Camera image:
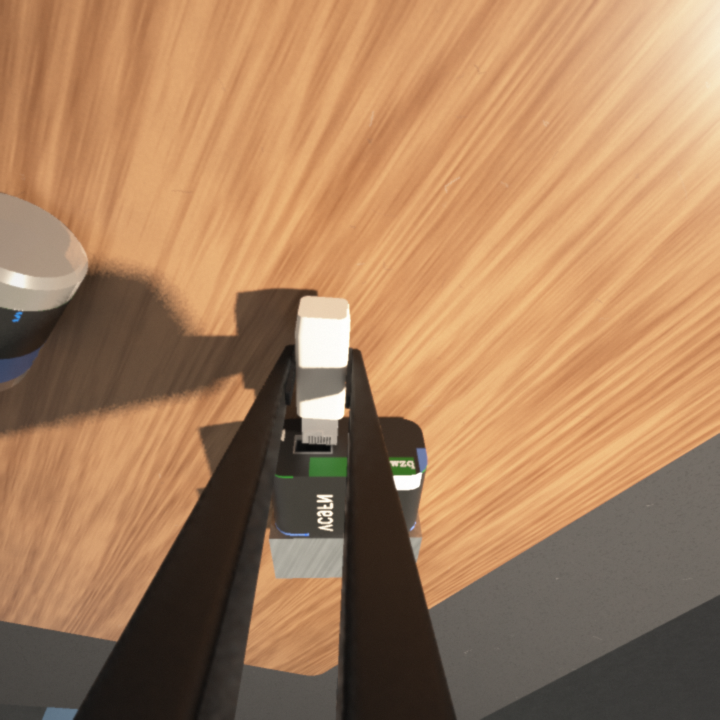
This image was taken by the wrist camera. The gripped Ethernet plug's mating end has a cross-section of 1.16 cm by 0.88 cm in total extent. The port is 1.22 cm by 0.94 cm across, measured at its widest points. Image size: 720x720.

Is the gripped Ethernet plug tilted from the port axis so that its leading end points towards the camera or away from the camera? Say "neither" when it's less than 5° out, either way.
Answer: neither
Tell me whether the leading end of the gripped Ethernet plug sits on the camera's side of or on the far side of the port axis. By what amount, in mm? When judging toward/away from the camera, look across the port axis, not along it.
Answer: 1.5 mm to the far side
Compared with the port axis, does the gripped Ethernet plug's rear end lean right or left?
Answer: right
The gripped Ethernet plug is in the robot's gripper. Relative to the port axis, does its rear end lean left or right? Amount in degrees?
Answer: 2° right
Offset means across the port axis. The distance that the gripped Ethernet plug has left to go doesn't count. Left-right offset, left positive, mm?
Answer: -2.5 mm
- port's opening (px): [313, 444]
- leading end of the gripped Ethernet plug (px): [320, 437]
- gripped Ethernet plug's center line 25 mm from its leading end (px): [321, 382]
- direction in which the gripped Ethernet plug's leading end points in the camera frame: [-0.07, 0.77, 0.63]
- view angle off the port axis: 41°
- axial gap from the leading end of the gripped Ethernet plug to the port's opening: 1.8 mm
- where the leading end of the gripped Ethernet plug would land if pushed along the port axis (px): [320, 440]
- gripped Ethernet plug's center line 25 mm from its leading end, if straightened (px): [318, 382]
